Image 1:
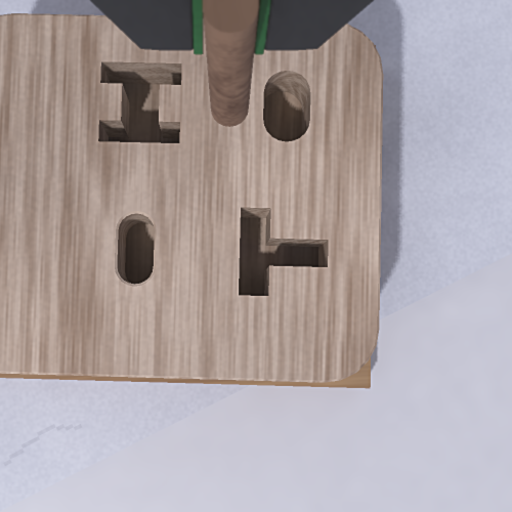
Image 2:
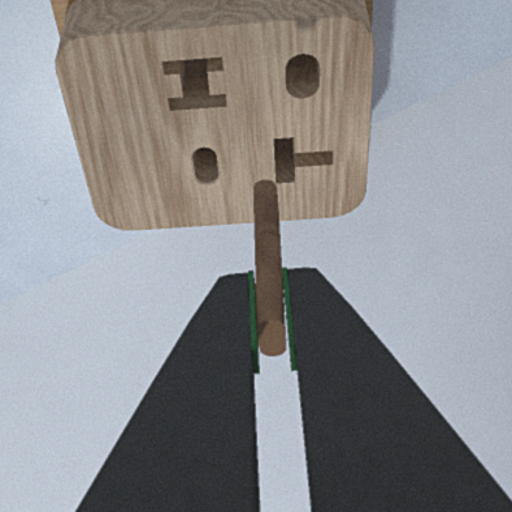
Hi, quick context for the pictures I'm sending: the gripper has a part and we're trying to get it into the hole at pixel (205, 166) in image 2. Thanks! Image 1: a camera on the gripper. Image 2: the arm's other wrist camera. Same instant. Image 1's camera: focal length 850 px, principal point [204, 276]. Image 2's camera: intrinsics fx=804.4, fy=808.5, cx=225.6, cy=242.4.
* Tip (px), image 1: [229, 85]
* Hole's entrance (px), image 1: [135, 248]
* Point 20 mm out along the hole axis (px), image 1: [120, 233]
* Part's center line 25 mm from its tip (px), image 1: [230, 4]
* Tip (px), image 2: [266, 198]
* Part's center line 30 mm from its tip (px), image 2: [271, 330]
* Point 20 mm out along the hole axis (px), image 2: [205, 230]
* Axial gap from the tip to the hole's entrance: 29.3 mm
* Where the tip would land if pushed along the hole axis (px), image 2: [259, 102]
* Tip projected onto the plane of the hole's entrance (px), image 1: [226, 141]
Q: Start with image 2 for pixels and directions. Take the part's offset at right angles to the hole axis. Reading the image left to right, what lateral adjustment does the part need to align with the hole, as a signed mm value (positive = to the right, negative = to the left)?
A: -12.0 mm
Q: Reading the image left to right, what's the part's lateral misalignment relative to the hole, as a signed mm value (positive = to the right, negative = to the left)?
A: +12.0 mm
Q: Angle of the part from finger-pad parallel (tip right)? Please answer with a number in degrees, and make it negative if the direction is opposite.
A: 2
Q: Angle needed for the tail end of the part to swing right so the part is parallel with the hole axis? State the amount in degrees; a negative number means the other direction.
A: 1
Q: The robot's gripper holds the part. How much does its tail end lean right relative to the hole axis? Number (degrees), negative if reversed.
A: -1
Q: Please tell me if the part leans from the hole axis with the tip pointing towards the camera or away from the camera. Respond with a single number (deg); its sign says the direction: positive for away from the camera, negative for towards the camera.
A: 0
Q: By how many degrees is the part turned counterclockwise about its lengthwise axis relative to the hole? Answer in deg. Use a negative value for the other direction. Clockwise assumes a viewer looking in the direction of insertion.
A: 2
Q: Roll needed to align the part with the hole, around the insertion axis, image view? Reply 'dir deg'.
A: cw 2
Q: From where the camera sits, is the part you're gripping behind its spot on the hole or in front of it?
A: In front
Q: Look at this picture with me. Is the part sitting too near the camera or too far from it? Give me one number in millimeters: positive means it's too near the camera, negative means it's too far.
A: +17.1 mm
